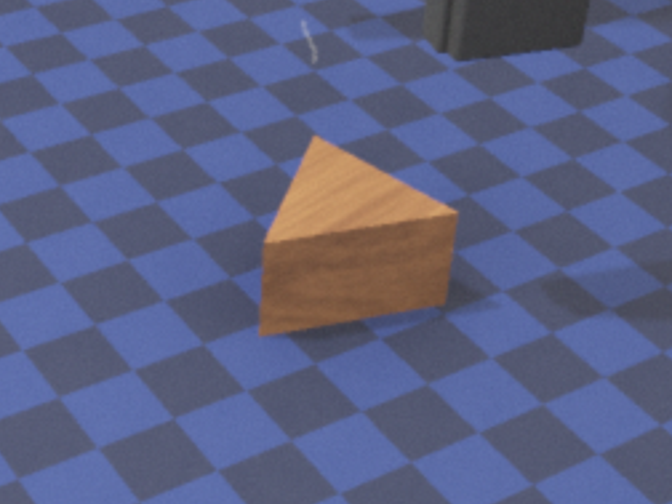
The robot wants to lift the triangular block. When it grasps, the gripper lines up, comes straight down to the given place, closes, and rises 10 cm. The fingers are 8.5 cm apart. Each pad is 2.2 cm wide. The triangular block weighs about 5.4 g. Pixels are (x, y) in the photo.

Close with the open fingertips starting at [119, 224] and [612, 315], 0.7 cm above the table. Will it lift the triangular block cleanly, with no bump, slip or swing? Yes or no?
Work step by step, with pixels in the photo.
Way in: clear.
The fingers overlap it by 1.2 cm from their tips.
Width at the pads: 2.7 cm
Once gripped, the pads press on it head-on.
Weight: about 5.4 g
Center of mass: [341, 242], 0.3 cm horizontally from the middle of where it's gripped
The pads can hold that.
Answer: Yes
